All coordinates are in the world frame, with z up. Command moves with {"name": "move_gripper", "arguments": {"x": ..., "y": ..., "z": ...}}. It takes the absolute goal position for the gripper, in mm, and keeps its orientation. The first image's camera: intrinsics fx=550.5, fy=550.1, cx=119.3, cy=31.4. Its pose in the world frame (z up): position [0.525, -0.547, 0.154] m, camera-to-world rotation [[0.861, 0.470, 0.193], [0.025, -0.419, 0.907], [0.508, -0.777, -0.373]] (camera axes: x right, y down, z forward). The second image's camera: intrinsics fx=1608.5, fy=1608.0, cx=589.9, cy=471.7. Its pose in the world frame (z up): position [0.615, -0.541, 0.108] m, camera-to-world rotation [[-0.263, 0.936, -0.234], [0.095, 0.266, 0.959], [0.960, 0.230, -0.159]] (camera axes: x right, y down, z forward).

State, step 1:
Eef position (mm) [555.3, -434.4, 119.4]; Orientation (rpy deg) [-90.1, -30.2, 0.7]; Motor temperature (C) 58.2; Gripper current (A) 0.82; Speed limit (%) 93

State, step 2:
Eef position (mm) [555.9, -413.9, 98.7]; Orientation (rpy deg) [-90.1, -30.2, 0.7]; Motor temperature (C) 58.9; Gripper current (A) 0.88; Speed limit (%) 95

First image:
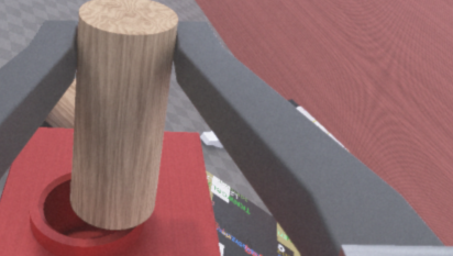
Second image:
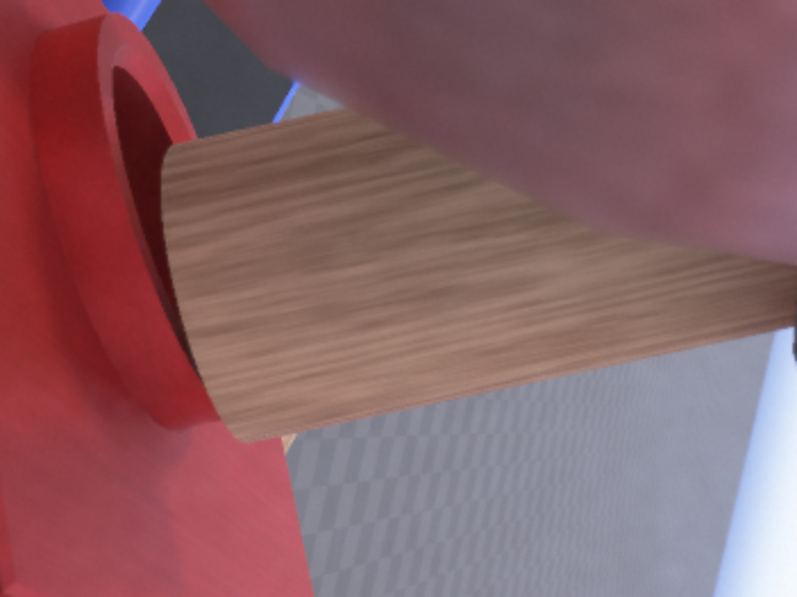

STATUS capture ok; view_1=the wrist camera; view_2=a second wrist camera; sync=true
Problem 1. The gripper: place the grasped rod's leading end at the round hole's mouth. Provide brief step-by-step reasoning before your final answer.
Now at [555.9, -413.9, 98.7]
Move by [-5.9, -0.5, -4.7]
x: 555.9 - 5.9 = 550.0
y: -413.9 - 0.5 = -414.4
z: 98.7 - 4.7 = 94.0
=> {"name": "move_gripper", "arguments": {"x": 550.0, "y": -414.4, "z": 94.0}}
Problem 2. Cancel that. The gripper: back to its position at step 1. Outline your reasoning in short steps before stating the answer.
Now at [555.9, -413.9, 98.7]
Move by [-0.6, -20.5, 20.7]
x: 555.9 - 0.6 = 555.3
y: -413.9 - 20.5 = -434.4
z: 98.7 + 20.7 = 119.4
=> {"name": "move_gripper", "arguments": {"x": 555.3, "y": -434.4, "z": 119.4}}
